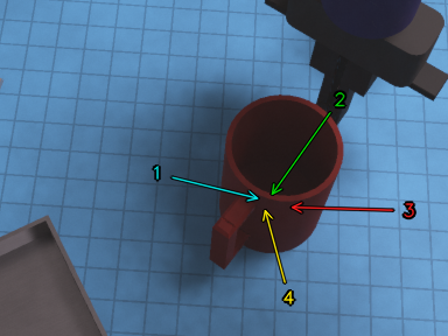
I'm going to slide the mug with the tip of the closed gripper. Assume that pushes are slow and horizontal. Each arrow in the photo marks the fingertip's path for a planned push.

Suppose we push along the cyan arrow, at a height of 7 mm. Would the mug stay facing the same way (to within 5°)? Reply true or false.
false
